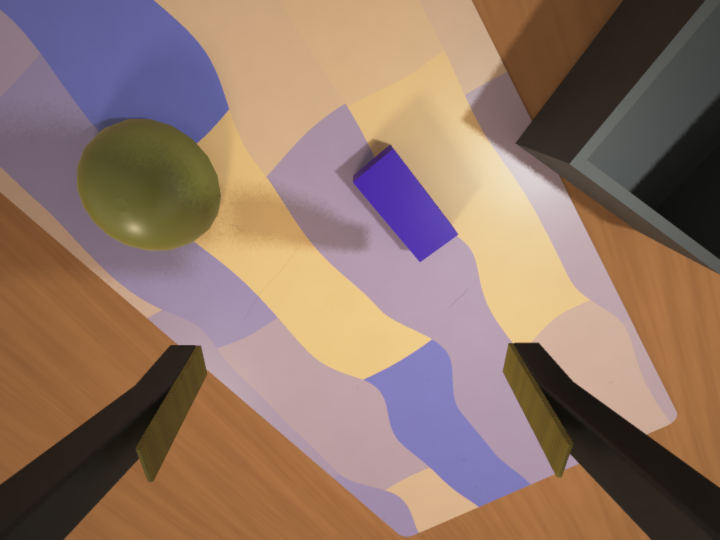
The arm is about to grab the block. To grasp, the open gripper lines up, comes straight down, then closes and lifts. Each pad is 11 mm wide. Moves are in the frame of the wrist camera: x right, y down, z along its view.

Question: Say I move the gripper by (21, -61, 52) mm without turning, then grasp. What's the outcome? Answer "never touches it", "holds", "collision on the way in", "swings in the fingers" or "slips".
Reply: holds
